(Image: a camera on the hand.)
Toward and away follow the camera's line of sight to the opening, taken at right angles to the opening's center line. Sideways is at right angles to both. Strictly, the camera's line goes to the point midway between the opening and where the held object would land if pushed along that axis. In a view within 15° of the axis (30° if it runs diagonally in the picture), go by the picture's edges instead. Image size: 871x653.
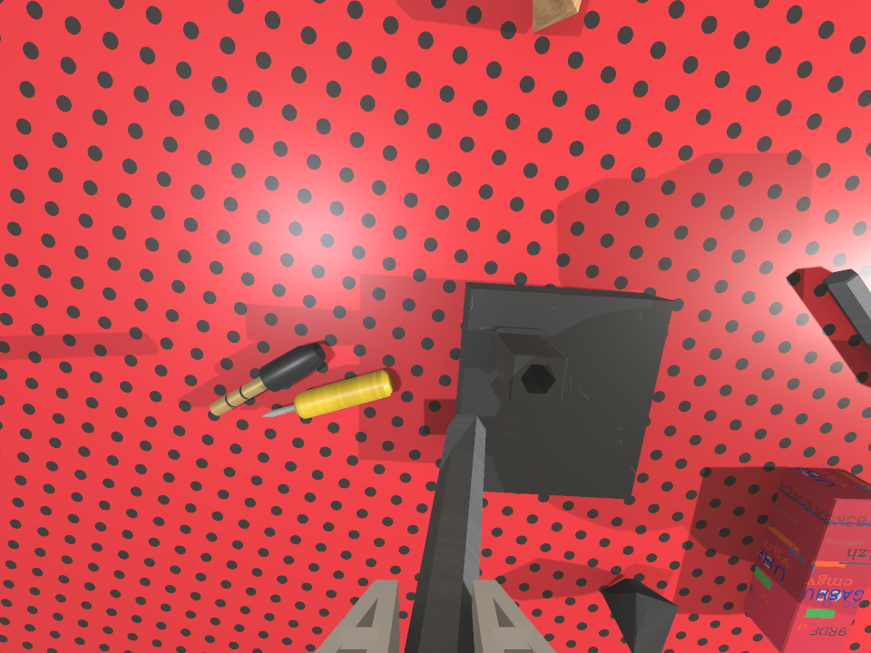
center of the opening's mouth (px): [538, 379]
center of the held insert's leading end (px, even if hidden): [466, 426]
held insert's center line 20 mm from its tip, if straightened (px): [474, 472]
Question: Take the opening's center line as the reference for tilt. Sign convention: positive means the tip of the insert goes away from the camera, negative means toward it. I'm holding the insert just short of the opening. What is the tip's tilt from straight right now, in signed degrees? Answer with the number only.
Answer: -6.3
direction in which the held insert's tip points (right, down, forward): [0.16, -0.41, 0.90]
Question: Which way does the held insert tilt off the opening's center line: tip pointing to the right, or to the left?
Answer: right
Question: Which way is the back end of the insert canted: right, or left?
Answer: It's canted left.
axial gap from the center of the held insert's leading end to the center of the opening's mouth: 11 mm
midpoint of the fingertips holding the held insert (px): [435, 609]
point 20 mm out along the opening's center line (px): [561, 410]
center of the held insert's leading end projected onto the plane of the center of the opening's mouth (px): [463, 407]
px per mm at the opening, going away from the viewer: 3.1
